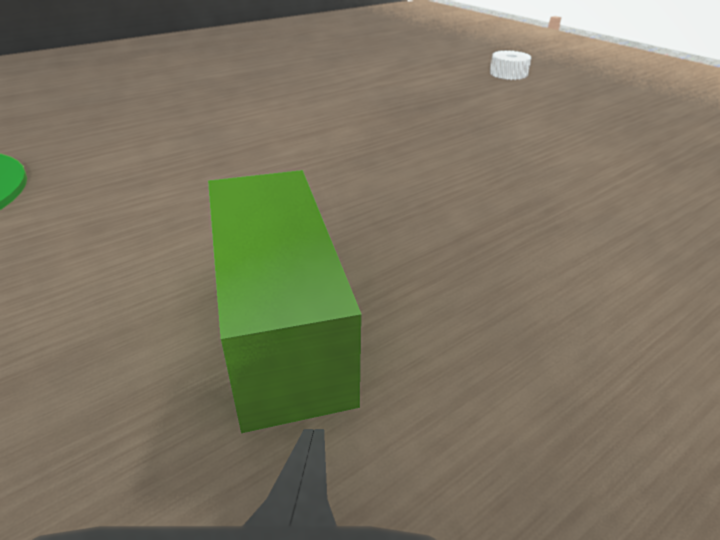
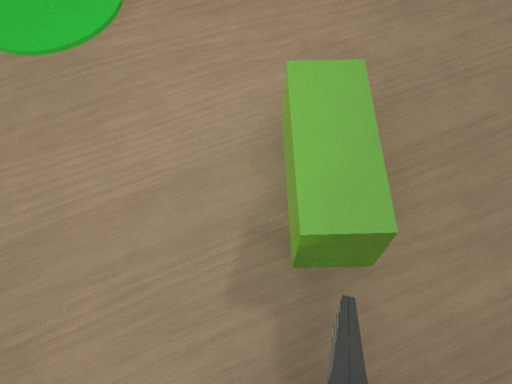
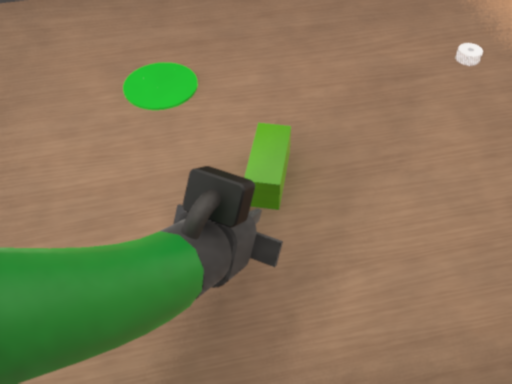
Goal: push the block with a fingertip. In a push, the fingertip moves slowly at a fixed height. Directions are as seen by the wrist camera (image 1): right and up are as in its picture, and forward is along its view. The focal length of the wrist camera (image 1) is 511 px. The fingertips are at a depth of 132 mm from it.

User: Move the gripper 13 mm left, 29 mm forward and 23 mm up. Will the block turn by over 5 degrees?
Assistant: No
